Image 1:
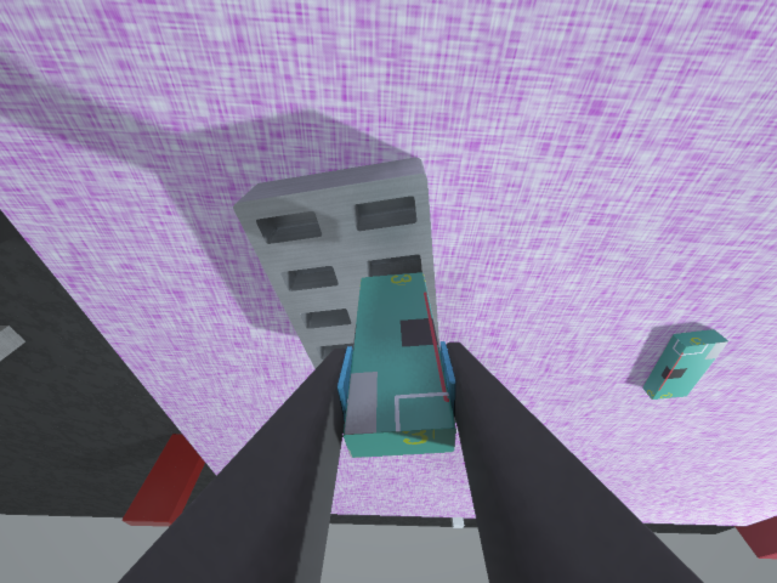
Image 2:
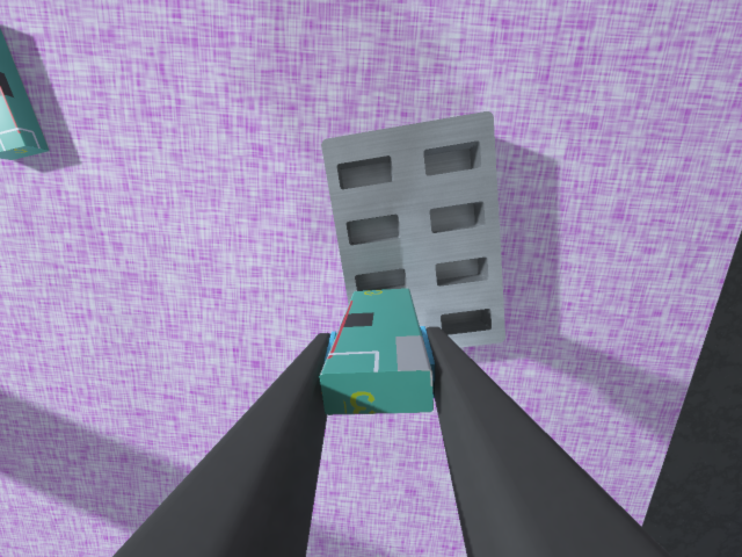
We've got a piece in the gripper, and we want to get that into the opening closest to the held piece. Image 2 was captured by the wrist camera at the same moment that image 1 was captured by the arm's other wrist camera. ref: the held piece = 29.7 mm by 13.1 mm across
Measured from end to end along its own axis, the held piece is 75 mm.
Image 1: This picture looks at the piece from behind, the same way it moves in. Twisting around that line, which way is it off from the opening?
Clockwise.

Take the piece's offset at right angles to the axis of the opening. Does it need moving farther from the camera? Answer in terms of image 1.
Yes.

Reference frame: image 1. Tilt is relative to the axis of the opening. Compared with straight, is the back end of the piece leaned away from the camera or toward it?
Toward the camera

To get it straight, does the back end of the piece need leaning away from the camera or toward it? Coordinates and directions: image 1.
Away from the camera
